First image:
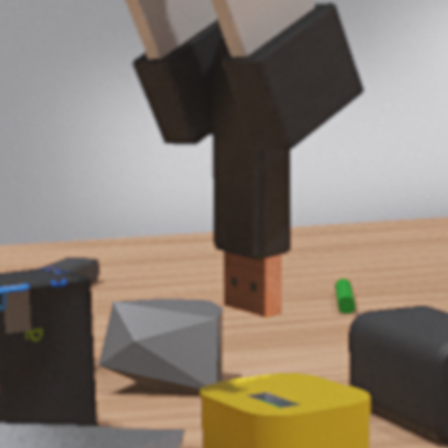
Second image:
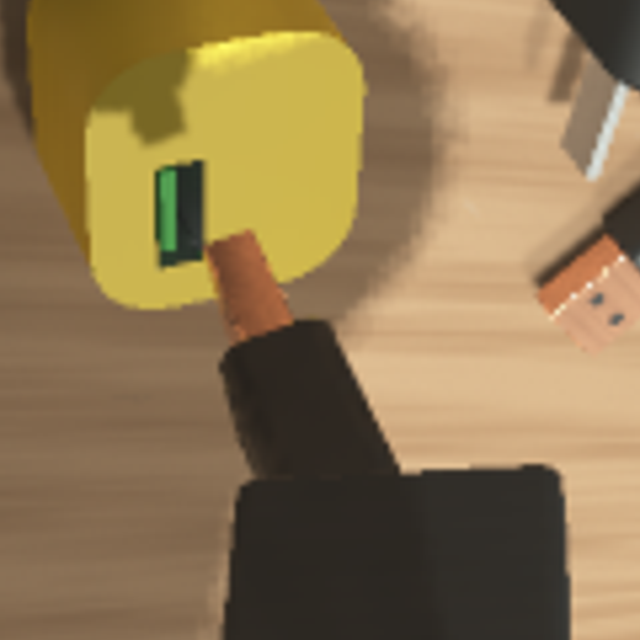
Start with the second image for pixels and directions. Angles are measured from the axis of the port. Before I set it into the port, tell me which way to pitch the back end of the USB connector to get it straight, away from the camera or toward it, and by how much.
Toward the camera by 4°
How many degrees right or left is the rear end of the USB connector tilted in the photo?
3° left.
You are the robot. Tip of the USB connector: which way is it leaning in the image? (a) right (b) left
a
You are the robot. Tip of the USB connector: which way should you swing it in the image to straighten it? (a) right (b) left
b
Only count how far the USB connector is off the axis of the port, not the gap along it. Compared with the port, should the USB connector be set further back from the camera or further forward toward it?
Further back
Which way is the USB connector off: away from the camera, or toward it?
toward
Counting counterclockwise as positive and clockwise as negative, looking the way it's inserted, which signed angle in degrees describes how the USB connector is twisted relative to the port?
12°
